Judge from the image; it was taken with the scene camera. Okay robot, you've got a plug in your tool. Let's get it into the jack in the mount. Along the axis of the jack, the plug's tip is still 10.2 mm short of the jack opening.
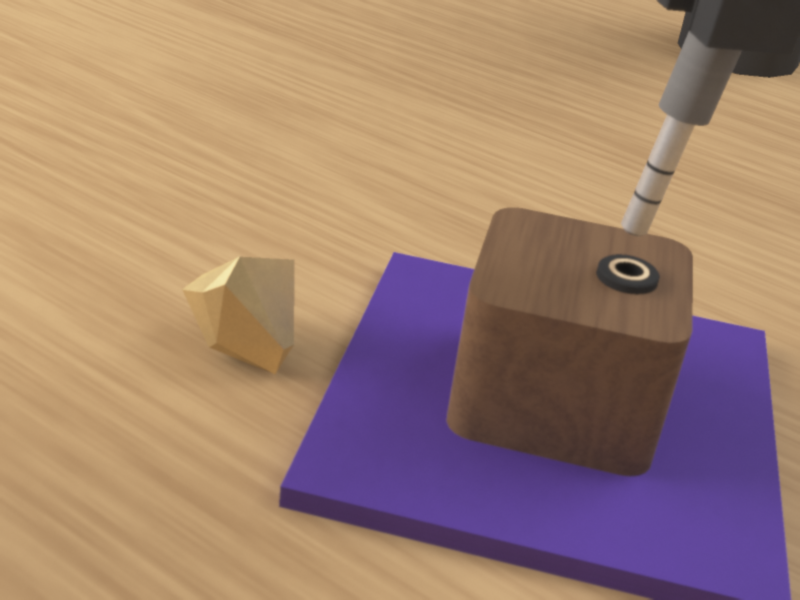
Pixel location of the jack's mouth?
(629, 269)
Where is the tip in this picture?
(632, 231)
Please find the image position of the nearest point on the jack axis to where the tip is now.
(639, 231)
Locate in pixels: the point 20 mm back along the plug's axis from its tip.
(666, 154)
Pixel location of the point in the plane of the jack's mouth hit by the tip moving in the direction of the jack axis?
(623, 269)
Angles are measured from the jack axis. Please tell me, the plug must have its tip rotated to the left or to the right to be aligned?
To the right.
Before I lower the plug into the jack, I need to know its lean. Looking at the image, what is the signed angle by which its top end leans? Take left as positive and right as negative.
-8°
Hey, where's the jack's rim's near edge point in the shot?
(627, 276)
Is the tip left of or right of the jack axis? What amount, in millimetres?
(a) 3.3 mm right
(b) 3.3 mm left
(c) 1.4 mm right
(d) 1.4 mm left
d
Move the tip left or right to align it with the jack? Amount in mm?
1.4 mm right
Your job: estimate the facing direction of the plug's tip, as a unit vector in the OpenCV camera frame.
[-0.25, 0.81, 0.53]
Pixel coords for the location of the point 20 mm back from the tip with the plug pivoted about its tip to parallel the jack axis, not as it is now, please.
(653, 151)
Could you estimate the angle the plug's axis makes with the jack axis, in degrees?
8
